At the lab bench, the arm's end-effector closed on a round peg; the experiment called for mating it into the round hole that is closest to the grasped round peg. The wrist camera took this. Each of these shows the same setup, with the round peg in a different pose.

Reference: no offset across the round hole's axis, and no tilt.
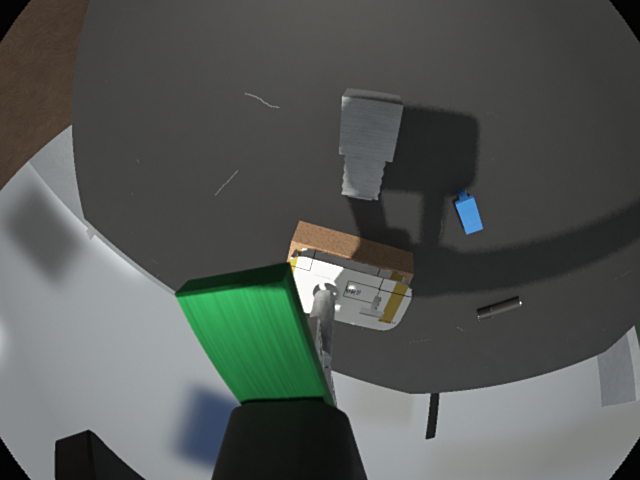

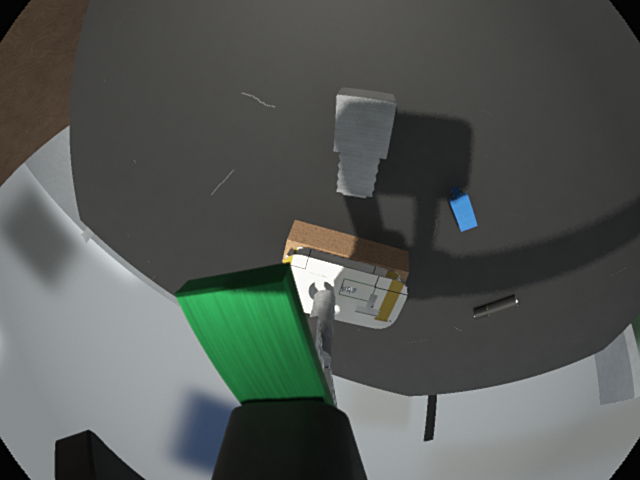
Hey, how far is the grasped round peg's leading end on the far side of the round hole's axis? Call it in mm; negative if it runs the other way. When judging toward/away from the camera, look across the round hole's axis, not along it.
1
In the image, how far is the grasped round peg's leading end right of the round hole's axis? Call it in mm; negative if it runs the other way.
3
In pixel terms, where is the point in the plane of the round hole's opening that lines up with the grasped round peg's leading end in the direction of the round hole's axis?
(325, 294)

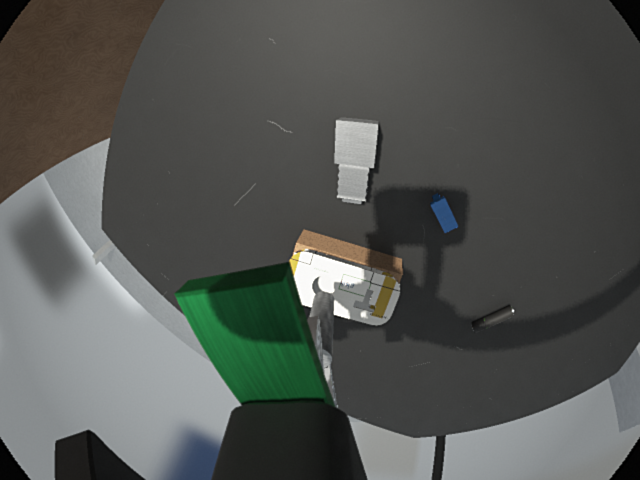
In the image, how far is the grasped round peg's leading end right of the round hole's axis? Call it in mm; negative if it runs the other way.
3
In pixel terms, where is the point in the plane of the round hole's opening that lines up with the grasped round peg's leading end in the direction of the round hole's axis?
(327, 288)

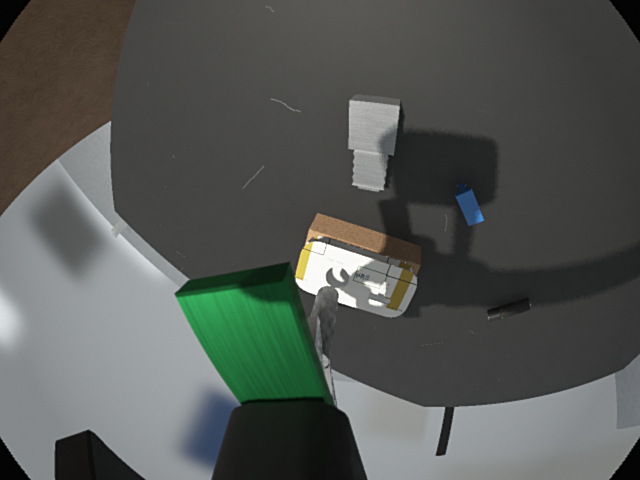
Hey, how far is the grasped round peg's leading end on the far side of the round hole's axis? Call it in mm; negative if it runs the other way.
2
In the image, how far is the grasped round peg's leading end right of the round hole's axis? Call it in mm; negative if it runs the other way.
-2
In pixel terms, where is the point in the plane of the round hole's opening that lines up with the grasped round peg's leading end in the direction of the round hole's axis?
(333, 279)

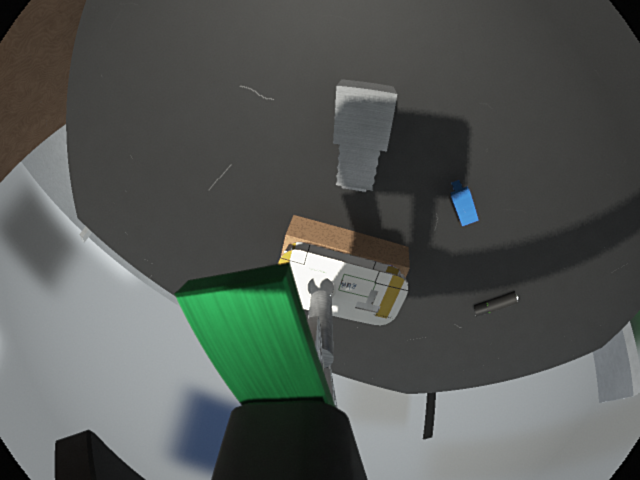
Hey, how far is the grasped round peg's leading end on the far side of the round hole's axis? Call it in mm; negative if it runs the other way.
5
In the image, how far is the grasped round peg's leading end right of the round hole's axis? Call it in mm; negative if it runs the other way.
1
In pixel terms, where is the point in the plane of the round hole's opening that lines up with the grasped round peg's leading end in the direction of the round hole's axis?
(321, 296)

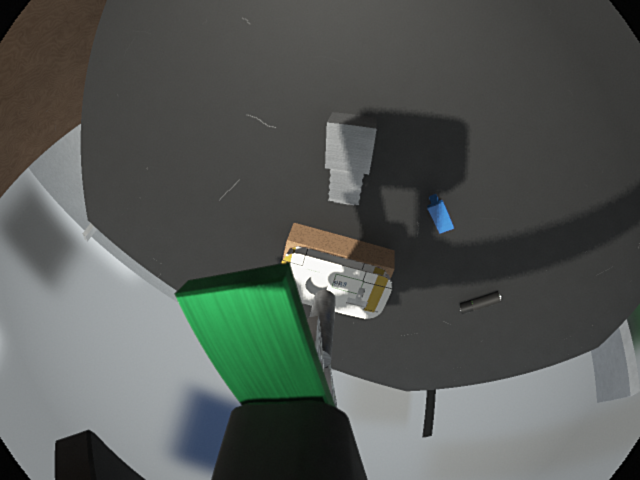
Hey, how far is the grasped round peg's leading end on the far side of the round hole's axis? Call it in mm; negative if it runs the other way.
-8
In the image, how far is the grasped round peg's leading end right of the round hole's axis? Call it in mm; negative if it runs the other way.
7
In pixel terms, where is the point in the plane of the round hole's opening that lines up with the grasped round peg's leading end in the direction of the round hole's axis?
(326, 278)
